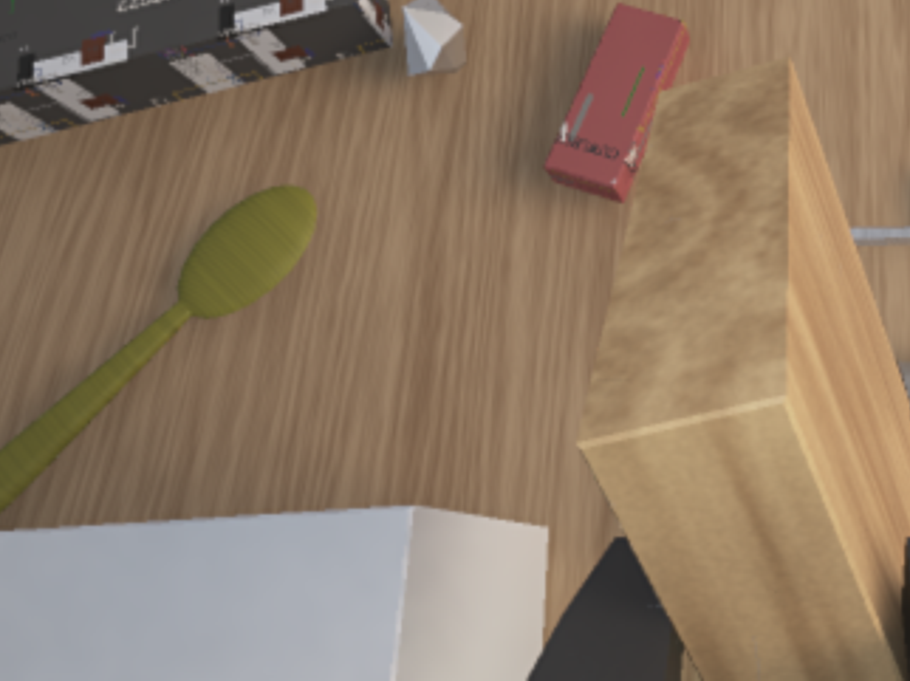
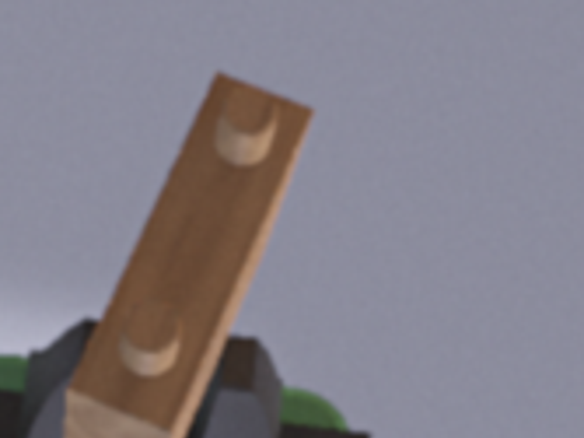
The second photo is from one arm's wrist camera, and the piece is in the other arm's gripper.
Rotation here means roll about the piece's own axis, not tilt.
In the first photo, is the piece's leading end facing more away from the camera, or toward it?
away
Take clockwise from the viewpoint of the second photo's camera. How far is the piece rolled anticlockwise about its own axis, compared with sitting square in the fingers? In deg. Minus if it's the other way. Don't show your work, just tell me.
-17.0
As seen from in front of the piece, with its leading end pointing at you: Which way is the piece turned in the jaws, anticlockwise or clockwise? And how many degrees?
clockwise, 17.0°
